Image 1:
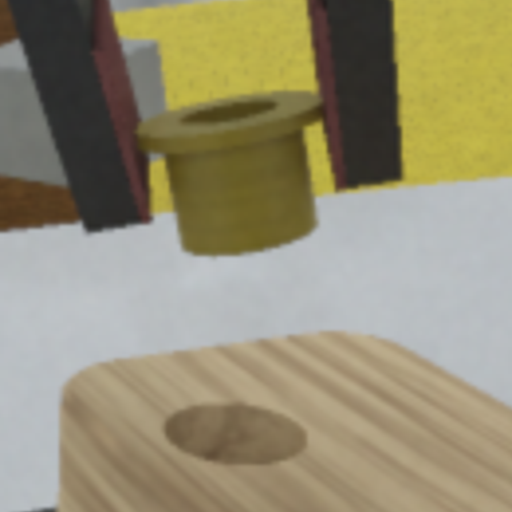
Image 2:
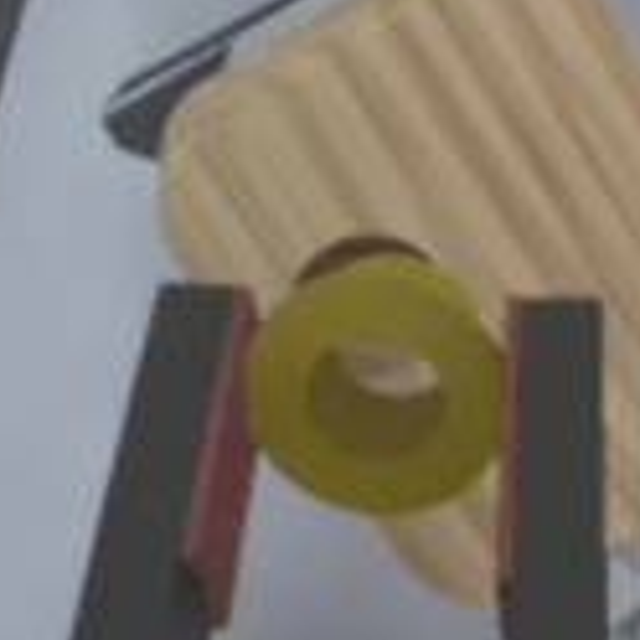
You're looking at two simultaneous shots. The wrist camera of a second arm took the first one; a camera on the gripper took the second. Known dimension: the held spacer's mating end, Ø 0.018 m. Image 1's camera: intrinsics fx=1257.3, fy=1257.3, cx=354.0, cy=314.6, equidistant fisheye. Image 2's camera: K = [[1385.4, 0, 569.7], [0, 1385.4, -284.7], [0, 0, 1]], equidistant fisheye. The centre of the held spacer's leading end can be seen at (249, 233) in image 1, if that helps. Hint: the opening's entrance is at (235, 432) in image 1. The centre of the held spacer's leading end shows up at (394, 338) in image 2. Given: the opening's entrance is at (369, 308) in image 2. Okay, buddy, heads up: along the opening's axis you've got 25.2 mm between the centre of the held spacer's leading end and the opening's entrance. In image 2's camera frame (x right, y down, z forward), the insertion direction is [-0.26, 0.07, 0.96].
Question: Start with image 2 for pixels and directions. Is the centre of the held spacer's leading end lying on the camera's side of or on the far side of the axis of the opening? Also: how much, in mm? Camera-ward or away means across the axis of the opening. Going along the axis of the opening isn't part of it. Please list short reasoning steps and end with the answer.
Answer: Image 2: leading end at (394, 338), opening at (369, 308)
Image 1: leading end at (249, 233), opening at (235, 432)
Let g be the gap along the axis, d the offset away from image 2's camera, and s the offset to the right in image 2
s ≈ 1.5 mm
In image 2 it looks 3.7 mm out along the axis: 0.37 g + 0.93 d - 0.01 s = 3.7
In image 1 it looks 25.5 mm out along the axis: 0.91 g - 0.4 d + 0.14 s = 25.5
Solving: g = 25.1 mm, d = -6.0 mm
Answer: Camera's side, 6.0 mm
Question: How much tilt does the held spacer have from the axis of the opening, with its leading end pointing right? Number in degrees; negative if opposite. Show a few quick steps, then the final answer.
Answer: Leading end at (394, 338)
10 mm back along its center line: (382, 375)
If it were straight, that would be at (409, 376)
The difference has a component of 25.7 px left
At about 10.64 px/mm, that's 25.7 / 10.64 = 2.4 mm
Its rear end leans asin(2.4 / 10) = 14° that way, so its leading end points right
Answer: 14
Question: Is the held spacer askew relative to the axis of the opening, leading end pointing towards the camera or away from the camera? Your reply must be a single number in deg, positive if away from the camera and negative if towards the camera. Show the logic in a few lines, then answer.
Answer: Leading end at (394, 338)
10 mm back along its center line: (382, 375)
If it were straight, that would be at (409, 376)
The difference has a component of 8.0 px towards the camera
At about 9.55 px/mm, that's 8.0 / 9.55 = 0.8 mm
Its rear end leans asin(0.8 / 10) = 5° that way, so its leading end points away from the camera
Answer: 5
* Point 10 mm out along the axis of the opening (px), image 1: (242, 362)
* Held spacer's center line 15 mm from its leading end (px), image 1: (229, 120)
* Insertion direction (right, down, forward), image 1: [-0.11, 0.94, 0.33]
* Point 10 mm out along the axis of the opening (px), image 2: (380, 338)
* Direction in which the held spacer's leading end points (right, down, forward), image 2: [0.00, 0.08, 1.00]
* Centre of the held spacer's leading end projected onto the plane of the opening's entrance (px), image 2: (365, 260)
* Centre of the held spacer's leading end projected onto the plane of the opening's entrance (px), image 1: (233, 413)
